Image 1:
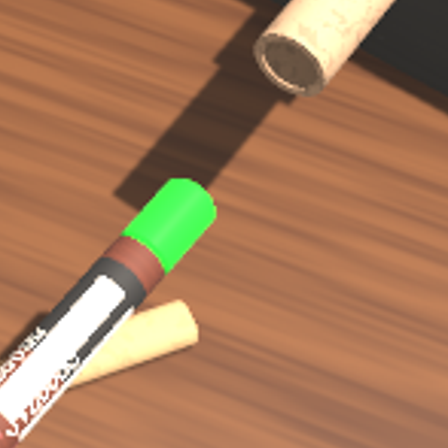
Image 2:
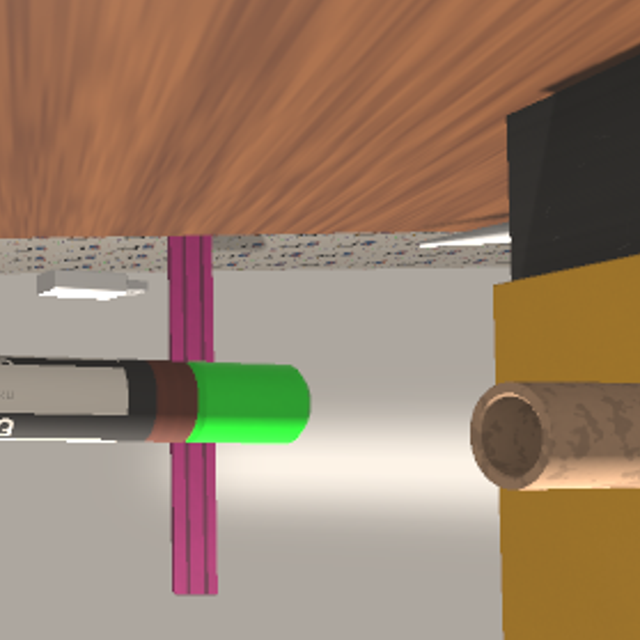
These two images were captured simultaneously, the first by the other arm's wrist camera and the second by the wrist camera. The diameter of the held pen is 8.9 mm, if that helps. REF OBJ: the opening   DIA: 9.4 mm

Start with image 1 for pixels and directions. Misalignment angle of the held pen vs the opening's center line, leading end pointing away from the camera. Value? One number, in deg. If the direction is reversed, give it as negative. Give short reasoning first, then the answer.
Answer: Leading end at (194, 196)
30 mm back along its center line: (71, 335)
If it were straight, that would be at (78, 337)
The difference has a component of 2.7 px away from the camera
At about 2.93 px/mm, that's 2.7 / 2.93 = 0.9 mm
Its tail end leans asin(0.9 / 30) = 2° that way, so its leading end points toward the camera
=> -2
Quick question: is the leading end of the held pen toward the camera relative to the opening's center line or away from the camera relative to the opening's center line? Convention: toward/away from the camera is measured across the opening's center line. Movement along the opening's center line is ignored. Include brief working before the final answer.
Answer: Image 1: leading end at (194, 196), opening at (289, 65)
Image 2: leading end at (293, 404), opening at (508, 435)
Let g be the gap along the axis, d the offset away from image 1's camera, and s the offset to the right in image 1
s ≈ 1.6 mm
In image 1 it looks 23.8 mm out along the axis: 0.82 g + 0.58 d = 23.8
In image 2 it looks -3.7 mm across the axis (down is positive): -0.96 d - 0.29 s = -3.7
Solving: g = 26.6 mm, d = 3.4 mm
=> Away
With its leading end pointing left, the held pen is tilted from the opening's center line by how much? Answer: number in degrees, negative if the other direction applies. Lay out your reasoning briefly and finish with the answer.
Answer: Leading end at (194, 196)
30 mm back along its center line: (71, 335)
If it were straight, that would be at (78, 337)
The difference has a component of 7.0 px left
At about 7.08 px/mm, that's 7.0 / 7.08 = 1.0 mm
Its tail end leans asin(1.0 / 30) = 2° that way, so its leading end points right
=> -2
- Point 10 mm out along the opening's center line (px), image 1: (254, 107)
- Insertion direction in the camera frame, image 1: [0.60, -0.67, 0.44]
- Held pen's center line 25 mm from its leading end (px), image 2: (81, 399)
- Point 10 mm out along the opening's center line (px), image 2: (431, 436)
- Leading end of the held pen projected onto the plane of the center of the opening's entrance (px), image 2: (503, 404)
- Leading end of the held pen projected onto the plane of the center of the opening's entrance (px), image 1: (289, 81)
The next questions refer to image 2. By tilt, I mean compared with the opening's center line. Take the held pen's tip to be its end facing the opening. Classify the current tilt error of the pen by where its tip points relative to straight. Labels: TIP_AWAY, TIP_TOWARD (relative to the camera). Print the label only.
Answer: TIP_AWAY
